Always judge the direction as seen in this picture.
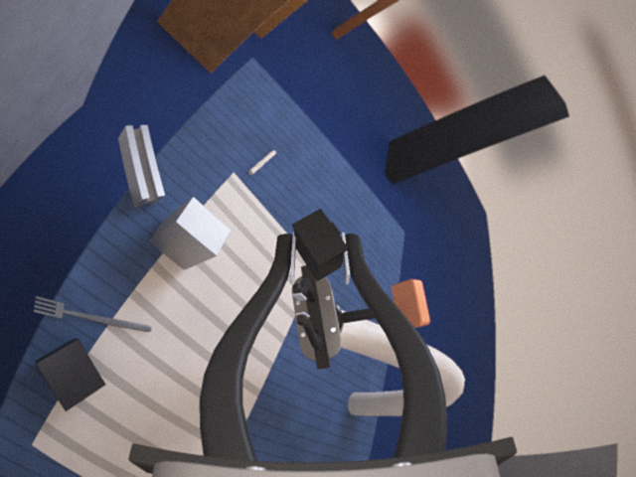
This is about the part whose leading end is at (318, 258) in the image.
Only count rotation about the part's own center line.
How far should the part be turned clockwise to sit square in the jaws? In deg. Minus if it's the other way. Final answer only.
32
